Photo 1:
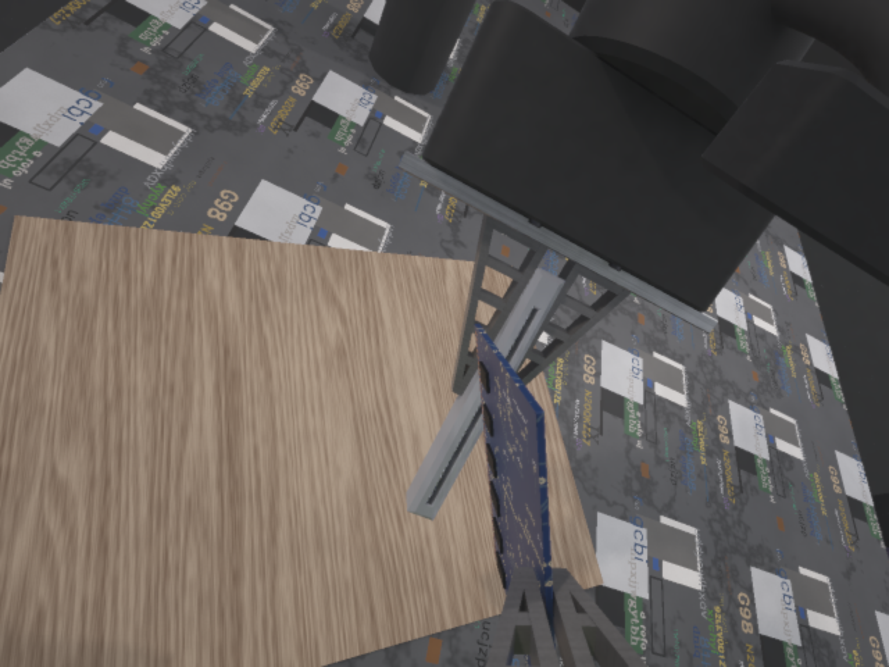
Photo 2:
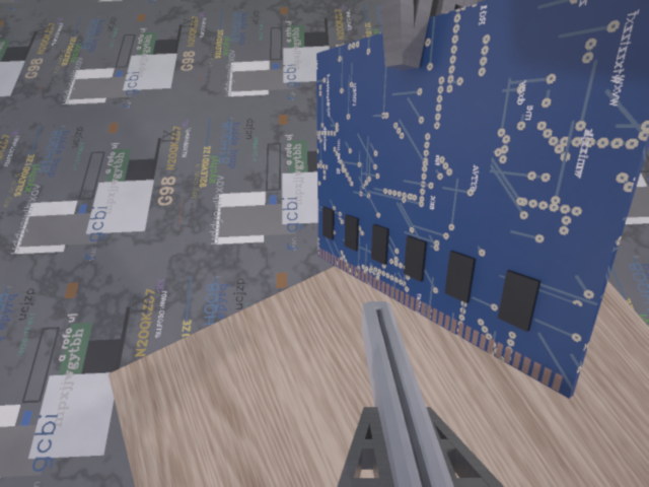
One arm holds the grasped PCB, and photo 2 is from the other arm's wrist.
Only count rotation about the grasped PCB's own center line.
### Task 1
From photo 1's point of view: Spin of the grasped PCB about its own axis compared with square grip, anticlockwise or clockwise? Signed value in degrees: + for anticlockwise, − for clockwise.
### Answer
7

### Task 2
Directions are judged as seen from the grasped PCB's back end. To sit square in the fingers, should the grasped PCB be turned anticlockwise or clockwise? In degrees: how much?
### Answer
clockwise, 7 deg
